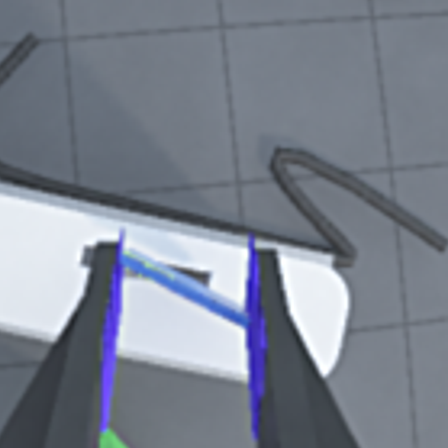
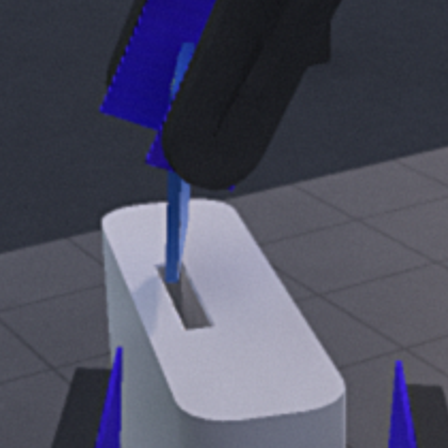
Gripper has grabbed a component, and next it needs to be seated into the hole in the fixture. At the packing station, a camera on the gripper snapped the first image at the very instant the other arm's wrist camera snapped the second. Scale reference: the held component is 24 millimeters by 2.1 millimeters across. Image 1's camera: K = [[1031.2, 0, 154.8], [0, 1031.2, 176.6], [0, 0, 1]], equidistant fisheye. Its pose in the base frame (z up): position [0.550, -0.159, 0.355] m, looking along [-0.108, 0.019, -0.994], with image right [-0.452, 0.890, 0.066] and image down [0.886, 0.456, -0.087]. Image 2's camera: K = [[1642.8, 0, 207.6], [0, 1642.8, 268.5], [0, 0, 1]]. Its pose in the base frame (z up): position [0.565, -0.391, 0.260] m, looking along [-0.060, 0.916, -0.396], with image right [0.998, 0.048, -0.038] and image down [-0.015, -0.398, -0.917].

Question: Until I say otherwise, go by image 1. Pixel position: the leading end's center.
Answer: (182, 280)

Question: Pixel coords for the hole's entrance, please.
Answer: (145, 269)

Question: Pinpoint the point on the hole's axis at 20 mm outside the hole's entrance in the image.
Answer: (151, 269)

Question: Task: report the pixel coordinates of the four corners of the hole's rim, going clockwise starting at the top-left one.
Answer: (83, 244), (211, 272), (207, 293), (78, 265)

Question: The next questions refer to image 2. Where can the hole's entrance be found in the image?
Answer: (183, 294)

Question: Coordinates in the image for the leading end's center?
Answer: (177, 250)

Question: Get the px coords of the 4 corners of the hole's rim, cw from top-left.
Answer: (155, 265), (180, 262), (212, 325), (185, 329)

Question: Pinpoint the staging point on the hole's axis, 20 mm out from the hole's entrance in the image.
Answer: (177, 178)

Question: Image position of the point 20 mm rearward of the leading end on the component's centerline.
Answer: (180, 138)

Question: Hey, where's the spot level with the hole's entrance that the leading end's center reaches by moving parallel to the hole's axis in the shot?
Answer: (178, 276)

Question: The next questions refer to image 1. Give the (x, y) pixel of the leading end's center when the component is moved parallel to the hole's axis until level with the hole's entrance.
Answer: (180, 279)

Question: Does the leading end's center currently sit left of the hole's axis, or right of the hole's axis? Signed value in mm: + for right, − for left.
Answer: +7

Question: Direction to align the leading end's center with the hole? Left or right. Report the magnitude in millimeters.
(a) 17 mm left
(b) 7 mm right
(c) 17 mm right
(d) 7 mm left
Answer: d

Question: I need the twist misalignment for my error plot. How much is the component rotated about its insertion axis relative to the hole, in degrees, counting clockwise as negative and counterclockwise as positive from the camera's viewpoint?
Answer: -15°

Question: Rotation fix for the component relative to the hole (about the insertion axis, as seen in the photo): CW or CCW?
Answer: CCW

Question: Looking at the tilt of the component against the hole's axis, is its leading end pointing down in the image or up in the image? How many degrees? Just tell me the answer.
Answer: up, 2°

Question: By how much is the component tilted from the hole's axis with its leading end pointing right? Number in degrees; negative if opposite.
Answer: +5

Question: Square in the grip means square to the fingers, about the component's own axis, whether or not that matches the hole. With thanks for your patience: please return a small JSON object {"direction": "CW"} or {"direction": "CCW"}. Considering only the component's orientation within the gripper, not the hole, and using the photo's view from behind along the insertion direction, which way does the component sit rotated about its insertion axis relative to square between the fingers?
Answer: {"direction": "CW"}

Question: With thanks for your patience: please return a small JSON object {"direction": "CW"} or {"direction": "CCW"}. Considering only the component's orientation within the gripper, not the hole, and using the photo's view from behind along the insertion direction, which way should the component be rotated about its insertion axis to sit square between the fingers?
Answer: {"direction": "CCW"}

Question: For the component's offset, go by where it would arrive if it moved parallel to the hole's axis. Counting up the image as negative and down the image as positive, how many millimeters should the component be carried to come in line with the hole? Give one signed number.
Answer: -2 mm

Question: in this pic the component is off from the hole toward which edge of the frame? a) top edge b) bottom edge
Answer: b

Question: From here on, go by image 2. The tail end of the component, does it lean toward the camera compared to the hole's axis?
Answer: yes

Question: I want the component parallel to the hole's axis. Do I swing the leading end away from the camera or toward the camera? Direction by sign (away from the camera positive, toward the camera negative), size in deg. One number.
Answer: -4
